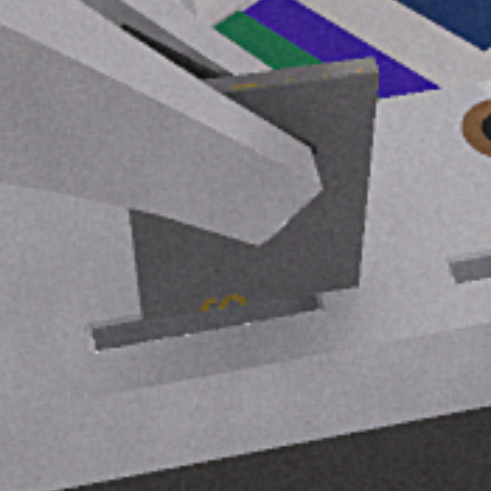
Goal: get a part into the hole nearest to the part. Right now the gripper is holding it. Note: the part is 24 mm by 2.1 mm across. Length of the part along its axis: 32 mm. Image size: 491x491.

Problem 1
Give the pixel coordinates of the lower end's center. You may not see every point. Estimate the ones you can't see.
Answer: (249, 297)
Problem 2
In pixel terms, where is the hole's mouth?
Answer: (204, 316)
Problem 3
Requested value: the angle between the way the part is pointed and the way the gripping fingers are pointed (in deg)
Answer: 50 degrees
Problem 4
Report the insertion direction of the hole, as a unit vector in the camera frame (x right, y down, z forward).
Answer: [0.03, 0.60, 0.80]
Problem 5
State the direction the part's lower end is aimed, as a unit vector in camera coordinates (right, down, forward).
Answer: [-0.02, 0.57, 0.82]
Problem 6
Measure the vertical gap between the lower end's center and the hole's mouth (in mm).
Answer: 1.8 mm
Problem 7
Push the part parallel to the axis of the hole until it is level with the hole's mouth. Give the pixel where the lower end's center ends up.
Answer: (250, 307)
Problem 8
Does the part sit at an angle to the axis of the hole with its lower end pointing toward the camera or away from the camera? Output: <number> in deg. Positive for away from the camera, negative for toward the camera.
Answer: 3
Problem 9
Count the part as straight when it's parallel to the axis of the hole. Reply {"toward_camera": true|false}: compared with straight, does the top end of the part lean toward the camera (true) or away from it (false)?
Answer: {"toward_camera": true}
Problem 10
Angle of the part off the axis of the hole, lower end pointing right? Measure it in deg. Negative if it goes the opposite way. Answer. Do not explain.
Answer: -3
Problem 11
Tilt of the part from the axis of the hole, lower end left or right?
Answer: Left
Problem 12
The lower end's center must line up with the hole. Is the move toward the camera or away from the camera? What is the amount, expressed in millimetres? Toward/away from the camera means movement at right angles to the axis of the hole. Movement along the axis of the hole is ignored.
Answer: Toward, 0.5 mm
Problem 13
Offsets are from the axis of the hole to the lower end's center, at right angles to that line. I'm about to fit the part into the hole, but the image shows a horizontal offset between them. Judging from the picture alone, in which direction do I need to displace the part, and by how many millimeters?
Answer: Left, 5.1 mm.
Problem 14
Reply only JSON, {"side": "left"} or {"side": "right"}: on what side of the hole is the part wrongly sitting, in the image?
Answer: {"side": "right"}
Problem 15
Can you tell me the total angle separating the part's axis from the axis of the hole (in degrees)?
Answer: 4 degrees
